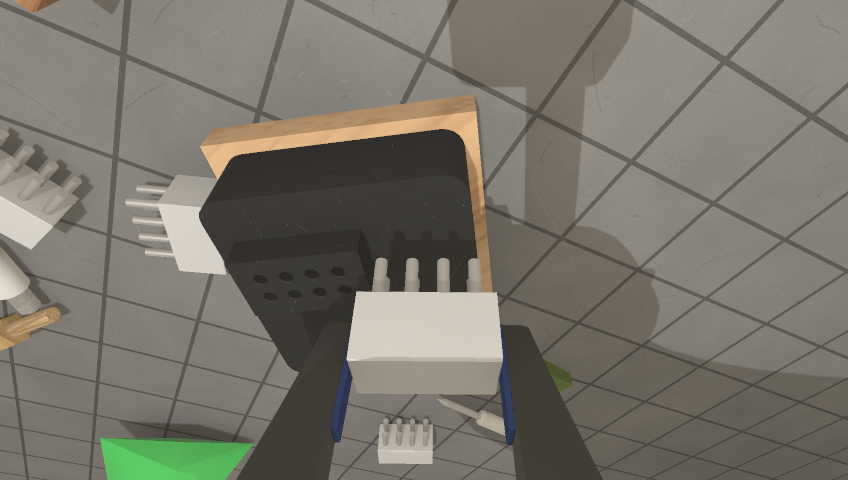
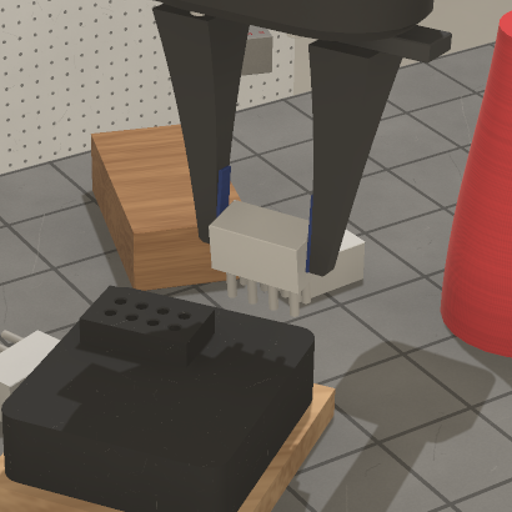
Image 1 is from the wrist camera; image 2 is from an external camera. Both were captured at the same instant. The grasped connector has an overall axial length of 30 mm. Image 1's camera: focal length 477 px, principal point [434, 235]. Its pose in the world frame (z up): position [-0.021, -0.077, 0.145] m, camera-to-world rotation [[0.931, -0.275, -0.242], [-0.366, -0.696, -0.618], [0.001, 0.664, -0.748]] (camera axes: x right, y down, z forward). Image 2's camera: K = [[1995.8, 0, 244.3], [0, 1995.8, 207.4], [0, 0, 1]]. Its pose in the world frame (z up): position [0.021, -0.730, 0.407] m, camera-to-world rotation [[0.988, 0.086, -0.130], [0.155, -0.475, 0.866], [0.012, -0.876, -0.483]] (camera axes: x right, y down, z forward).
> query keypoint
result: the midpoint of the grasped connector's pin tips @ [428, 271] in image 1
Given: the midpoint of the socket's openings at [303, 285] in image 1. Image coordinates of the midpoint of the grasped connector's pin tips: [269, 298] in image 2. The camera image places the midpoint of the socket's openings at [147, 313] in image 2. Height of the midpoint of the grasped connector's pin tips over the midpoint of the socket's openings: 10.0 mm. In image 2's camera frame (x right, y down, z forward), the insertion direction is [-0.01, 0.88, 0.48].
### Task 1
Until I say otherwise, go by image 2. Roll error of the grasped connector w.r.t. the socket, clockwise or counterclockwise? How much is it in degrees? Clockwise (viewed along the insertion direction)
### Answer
Clockwise, 8°

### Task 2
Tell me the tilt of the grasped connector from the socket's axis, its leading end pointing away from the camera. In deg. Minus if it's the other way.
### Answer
5

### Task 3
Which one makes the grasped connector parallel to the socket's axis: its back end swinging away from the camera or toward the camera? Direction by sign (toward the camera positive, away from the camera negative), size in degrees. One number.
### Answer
-5

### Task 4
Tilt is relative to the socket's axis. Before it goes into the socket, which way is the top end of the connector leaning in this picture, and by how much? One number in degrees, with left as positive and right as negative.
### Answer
4°

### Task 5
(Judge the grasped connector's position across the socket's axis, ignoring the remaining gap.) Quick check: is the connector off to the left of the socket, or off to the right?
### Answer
It's off to the right.

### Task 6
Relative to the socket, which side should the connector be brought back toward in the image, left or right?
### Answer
Left

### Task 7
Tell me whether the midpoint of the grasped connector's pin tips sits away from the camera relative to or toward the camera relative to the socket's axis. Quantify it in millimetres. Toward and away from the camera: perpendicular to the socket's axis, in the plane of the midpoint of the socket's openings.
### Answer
Toward, 5.8 mm

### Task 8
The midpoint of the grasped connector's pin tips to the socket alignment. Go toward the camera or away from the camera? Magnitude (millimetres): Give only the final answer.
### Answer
Away, 5.8 mm
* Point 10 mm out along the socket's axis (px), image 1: [295, 311]
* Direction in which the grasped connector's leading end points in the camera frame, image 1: [0.01, -0.74, 0.67]
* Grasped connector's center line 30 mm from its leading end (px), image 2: [264, 224]
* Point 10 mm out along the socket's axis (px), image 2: [146, 288]
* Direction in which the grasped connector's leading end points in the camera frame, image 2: [0.05, 0.83, 0.56]
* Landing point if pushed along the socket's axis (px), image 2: [268, 323]
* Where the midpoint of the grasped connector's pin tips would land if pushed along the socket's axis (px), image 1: [428, 245]

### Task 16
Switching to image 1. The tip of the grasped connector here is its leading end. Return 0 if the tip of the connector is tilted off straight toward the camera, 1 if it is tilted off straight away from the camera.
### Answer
0

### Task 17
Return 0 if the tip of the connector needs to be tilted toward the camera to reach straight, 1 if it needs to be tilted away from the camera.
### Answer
1
